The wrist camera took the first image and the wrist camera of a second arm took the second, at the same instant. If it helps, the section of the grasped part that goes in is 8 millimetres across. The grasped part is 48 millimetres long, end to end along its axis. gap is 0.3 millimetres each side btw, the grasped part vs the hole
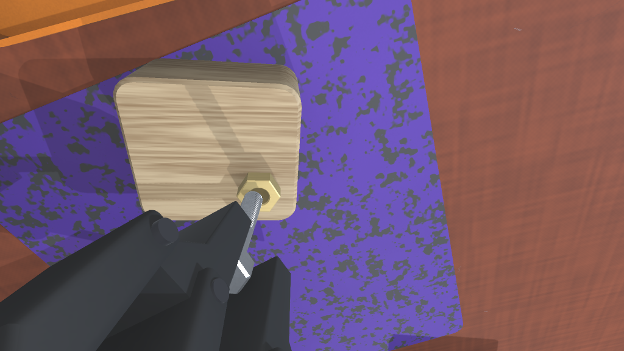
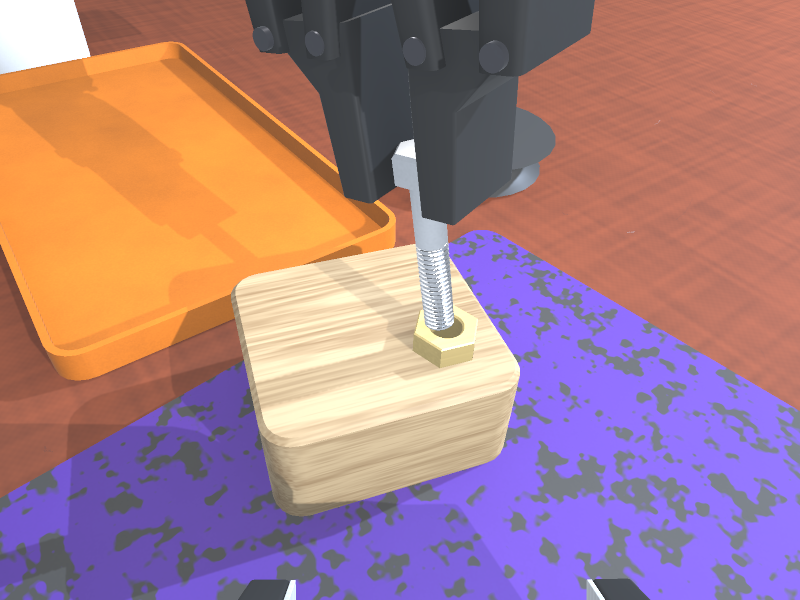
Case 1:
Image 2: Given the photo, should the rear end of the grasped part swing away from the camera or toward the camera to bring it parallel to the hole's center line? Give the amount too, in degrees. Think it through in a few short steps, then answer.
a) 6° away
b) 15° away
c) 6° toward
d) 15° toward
If it were straight, the grasped part would be seen about 46° from end-on
It's seen about 52° from end-on
Its rear end leans 52 - 46 = 6° away from the camera, so its tip points toward the camera
=> c
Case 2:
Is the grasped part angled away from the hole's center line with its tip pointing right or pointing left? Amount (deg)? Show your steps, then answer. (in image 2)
Tip at [439, 321]
20 mm back along its center line: [433, 256]
If it were straight, that would be at [445, 261]
The difference has a component of 12.5 px left
At about 4.17 px/mm, that's 12.5 / 4.17 = 3.0 mm
Its rear end leans asin(3.0 / 20) = 9° that way, so its tip points right
=> Right, 9°
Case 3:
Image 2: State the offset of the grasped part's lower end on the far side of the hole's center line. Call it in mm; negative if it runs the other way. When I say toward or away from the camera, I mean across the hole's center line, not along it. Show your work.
Image 2: tip at [439, 321], hole at [446, 325]
Image 1: tip at [253, 199], hole at [258, 197]
Let g be the gap along the axis, d the offset away from image 2's camera, and s the offset to the right in image 2
s ≈ -1.9 mm
In image 2 it looks 0.8 mm out along the axis: 0.72 g + 0.7 d + 0.01 s = 0.8
In image 1 it looks 1.1 mm out along the axis: 0.58 g - 0.76 d + 0.29 s = 1.1
Solving: g = 1.9 mm, d = -0.7 mm
=> -0.7
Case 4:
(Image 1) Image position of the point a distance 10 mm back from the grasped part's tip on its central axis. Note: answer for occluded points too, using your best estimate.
[249, 211]
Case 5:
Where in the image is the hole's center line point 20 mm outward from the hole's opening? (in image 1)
[255, 228]
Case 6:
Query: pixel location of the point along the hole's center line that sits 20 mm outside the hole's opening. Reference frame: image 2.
[452, 266]
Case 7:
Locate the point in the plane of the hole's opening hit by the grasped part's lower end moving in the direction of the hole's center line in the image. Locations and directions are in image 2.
[439, 326]
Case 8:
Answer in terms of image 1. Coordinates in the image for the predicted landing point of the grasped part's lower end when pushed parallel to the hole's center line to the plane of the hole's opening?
[253, 196]
